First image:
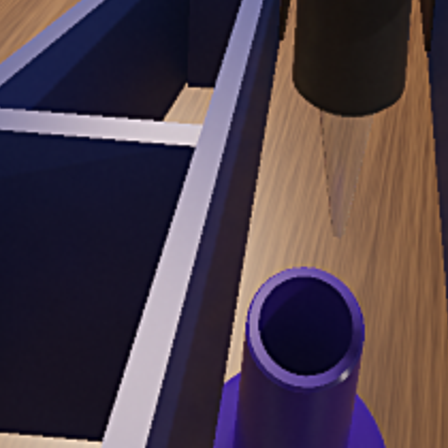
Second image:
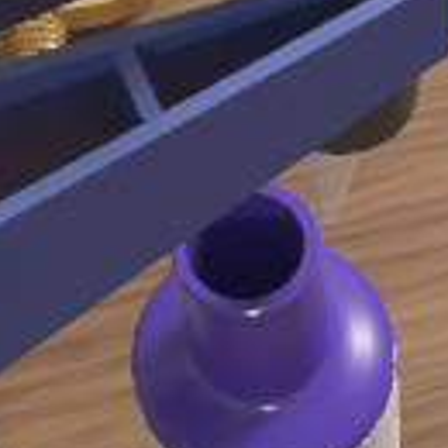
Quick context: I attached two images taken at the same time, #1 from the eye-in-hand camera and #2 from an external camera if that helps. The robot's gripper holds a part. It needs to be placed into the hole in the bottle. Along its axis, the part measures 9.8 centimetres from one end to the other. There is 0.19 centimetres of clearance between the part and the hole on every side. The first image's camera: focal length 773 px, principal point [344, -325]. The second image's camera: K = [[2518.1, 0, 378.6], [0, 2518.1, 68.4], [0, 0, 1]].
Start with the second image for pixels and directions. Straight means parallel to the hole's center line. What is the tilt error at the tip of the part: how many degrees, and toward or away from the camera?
5° toward the camera

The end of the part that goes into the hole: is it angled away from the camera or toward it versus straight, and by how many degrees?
Toward the camera, 5°

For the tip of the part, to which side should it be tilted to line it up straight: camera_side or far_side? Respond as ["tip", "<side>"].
["tip", "far_side"]

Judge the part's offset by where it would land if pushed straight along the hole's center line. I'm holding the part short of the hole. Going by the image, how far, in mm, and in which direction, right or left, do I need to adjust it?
8.7 mm, left

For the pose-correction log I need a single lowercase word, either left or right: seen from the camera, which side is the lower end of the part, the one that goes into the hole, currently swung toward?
left

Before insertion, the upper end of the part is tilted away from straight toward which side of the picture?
Right
